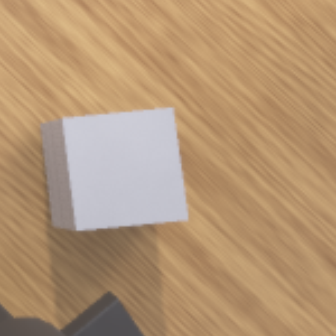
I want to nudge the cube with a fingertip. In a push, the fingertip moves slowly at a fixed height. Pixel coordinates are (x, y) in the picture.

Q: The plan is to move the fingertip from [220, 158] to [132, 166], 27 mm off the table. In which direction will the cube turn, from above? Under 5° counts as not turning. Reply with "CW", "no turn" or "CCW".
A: no turn
